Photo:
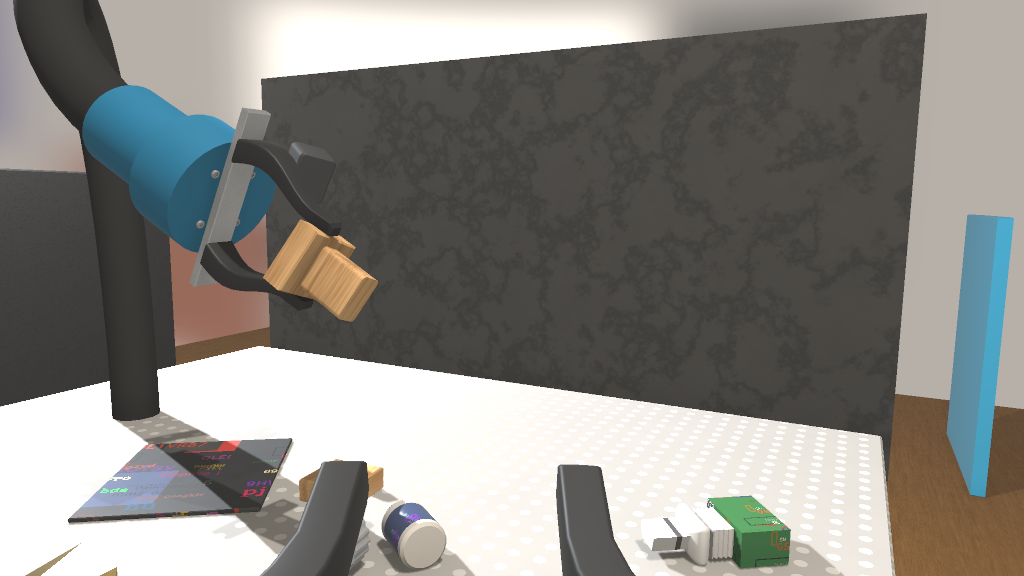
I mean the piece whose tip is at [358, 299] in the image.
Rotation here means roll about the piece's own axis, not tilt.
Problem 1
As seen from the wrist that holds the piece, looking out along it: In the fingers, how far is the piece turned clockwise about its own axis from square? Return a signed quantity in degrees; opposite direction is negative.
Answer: -18.6
